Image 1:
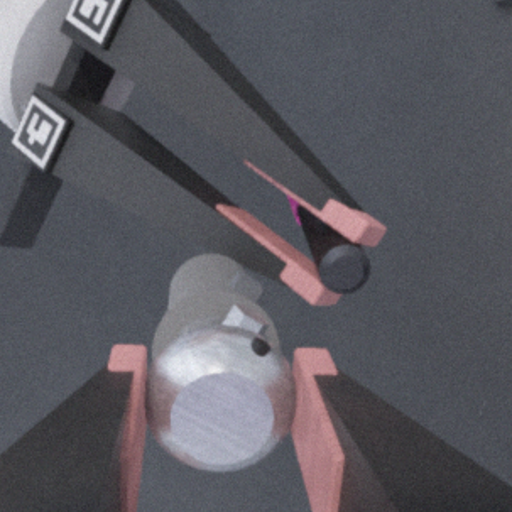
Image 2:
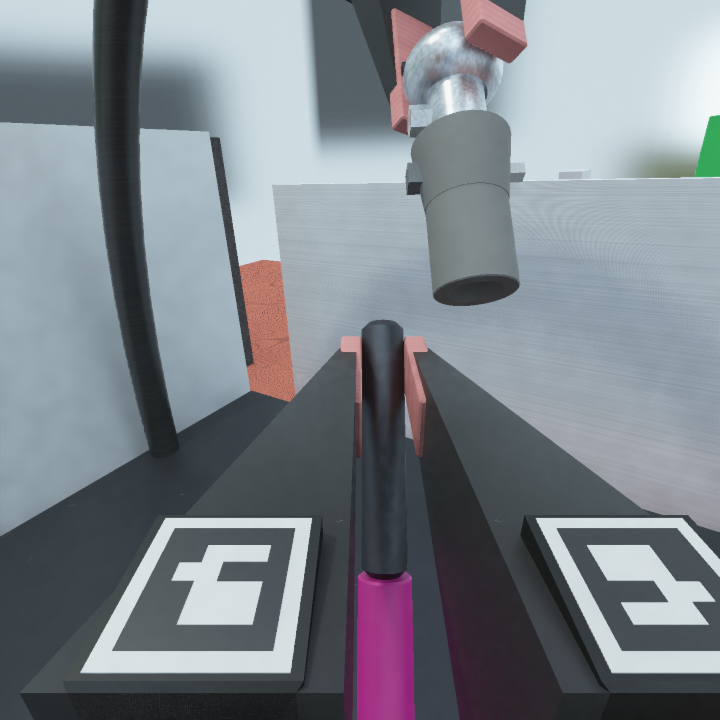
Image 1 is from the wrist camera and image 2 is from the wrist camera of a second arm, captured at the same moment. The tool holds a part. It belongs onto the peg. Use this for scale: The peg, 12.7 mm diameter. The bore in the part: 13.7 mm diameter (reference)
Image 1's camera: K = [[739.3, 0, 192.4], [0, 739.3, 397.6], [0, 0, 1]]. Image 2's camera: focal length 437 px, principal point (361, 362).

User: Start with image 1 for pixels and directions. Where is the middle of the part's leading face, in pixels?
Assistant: (210, 294)
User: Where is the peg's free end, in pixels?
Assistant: (345, 272)
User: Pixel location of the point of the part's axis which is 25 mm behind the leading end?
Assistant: (213, 327)
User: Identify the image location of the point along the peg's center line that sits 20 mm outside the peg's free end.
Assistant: (358, 299)
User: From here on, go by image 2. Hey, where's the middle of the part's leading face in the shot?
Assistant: (475, 292)
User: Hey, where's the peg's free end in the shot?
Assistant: (382, 323)
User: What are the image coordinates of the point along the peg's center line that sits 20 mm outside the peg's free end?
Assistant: (381, 261)
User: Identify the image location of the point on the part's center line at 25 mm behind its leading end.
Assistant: (465, 200)
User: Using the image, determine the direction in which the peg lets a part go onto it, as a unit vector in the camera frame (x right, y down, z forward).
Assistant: [0.00, 0.98, -0.18]
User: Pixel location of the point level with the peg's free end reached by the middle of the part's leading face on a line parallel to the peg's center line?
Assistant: (475, 295)
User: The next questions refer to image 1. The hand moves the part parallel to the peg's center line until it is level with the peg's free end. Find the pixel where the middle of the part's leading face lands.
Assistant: (210, 293)
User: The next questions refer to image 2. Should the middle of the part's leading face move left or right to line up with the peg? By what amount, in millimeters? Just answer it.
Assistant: 25.1 mm left
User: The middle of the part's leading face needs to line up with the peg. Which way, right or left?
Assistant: left
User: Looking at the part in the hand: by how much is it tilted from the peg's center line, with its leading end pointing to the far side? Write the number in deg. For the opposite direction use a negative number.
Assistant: -1
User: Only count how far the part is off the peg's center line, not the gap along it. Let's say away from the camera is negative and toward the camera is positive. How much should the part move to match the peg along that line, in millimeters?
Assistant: -22.5 mm
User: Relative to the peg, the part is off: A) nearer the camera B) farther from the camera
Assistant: A
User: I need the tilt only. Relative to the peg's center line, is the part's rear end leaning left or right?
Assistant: left
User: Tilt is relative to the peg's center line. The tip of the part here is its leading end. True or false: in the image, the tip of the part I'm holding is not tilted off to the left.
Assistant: True
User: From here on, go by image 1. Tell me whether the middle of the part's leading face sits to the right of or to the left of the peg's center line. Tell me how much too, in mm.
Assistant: 33.7 mm left
